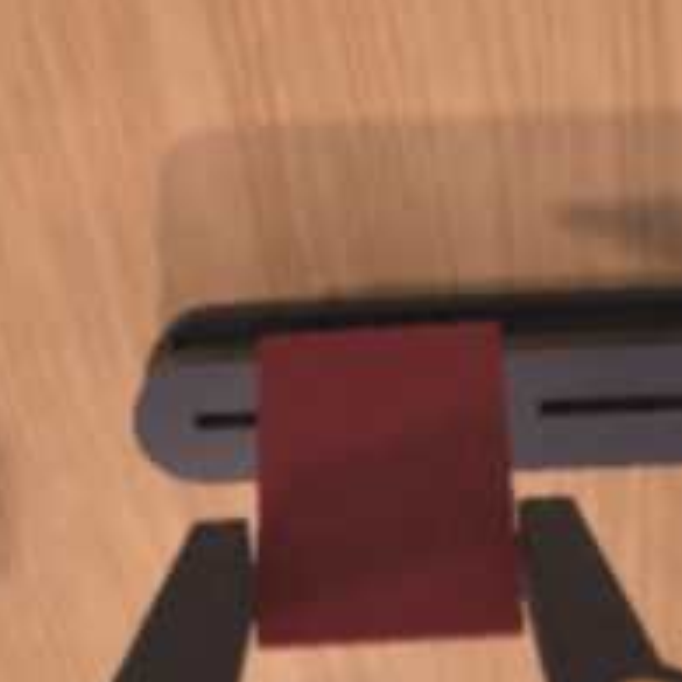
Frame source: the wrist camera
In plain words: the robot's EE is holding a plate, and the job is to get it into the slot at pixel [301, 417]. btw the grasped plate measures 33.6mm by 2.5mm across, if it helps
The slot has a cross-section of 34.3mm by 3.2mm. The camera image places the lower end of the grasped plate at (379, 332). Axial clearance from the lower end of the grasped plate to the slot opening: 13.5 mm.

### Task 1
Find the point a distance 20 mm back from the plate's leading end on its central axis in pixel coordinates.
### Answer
(383, 461)
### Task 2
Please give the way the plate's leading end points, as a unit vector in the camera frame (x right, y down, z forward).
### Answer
[-0.04, -0.91, 0.41]
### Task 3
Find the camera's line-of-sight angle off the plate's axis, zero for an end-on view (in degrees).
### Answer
58
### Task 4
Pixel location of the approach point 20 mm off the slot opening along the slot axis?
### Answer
(293, 483)
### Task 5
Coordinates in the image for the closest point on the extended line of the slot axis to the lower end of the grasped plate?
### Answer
(296, 460)
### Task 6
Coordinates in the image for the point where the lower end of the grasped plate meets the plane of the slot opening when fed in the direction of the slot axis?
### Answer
(379, 295)
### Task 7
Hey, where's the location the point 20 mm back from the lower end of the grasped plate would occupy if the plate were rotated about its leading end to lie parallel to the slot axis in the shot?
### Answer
(378, 399)
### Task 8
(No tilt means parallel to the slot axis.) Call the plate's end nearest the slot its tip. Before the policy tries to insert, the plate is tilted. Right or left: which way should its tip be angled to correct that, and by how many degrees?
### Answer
Right, 4 degrees
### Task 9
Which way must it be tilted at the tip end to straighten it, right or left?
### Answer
right
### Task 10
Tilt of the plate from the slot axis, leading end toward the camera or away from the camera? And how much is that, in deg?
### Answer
34 degrees toward
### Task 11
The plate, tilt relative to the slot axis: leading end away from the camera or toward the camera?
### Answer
toward
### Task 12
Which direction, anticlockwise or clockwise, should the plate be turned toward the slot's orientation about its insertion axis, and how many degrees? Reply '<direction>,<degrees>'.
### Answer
clockwise,2
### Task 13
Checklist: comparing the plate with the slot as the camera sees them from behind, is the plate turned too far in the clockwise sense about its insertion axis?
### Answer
No
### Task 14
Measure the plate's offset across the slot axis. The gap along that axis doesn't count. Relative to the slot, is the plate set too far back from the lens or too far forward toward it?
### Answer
Too far forward toward the lens, 21.7 mm.
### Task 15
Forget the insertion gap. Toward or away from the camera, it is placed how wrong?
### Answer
Too much toward the camera
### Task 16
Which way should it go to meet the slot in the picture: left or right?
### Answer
Left
